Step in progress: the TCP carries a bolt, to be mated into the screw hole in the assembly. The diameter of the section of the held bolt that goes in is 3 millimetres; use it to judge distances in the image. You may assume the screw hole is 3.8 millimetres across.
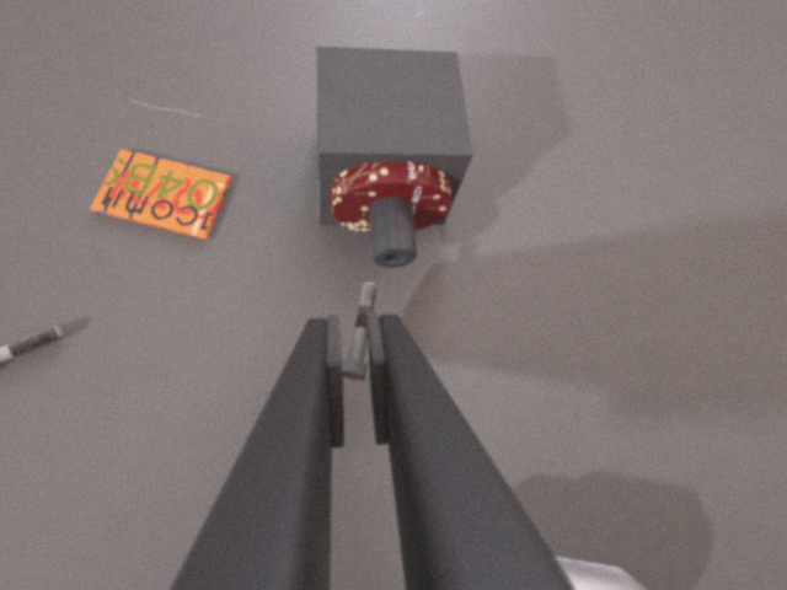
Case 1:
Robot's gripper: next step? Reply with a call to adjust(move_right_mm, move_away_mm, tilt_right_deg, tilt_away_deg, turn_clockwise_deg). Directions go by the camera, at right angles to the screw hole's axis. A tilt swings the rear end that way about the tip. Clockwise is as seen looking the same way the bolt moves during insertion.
adjust(5.3, 4.3, 14, 1, 0)
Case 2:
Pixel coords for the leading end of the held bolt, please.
(370, 285)
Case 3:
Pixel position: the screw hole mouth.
(394, 259)
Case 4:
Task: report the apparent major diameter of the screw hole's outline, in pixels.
18
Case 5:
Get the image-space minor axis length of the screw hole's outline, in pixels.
8
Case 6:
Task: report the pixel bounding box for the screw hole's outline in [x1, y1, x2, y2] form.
[385, 255, 403, 263]
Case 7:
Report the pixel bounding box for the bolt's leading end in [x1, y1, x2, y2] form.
[363, 282, 378, 288]
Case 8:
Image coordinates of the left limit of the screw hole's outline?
(385, 259)
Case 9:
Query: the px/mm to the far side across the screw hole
2.1
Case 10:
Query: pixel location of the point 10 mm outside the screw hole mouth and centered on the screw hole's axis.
(398, 303)
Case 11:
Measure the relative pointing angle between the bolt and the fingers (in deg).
47.8
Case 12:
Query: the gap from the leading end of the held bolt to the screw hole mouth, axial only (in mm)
7.5
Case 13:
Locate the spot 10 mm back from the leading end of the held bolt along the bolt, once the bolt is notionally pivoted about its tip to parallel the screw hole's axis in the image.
(373, 333)
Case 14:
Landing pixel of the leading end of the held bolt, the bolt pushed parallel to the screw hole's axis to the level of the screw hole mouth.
(368, 251)
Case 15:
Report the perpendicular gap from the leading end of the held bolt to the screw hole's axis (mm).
6.8
